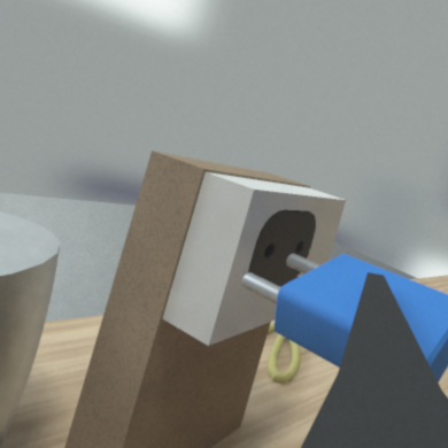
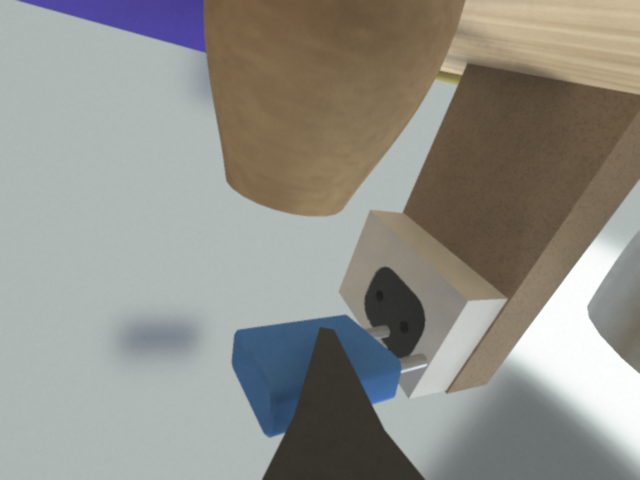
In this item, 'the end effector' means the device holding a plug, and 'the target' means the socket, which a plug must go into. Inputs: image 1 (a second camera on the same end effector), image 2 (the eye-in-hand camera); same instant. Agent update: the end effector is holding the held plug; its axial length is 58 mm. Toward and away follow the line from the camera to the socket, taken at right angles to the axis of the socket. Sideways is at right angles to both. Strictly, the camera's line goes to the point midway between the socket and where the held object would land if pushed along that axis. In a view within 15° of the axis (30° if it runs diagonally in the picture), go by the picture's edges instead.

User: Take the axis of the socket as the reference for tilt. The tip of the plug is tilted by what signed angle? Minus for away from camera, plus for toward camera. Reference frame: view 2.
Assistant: -2°
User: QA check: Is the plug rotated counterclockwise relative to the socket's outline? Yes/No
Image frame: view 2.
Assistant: Yes
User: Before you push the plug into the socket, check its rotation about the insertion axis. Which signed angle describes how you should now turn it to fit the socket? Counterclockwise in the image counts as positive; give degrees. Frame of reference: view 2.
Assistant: -15°
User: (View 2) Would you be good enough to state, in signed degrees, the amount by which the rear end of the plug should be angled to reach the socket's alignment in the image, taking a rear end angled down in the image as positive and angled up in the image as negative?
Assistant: -3°
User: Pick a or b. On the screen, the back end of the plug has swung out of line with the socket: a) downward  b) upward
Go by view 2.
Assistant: a
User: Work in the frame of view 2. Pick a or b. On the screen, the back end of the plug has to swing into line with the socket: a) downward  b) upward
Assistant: b
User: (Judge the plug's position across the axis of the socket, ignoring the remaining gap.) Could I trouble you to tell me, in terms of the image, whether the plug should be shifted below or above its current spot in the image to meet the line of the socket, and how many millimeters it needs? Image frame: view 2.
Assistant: Above, 12.9 mm
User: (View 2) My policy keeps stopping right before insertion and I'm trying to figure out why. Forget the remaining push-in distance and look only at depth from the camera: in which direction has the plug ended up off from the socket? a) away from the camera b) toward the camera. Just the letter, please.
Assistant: b
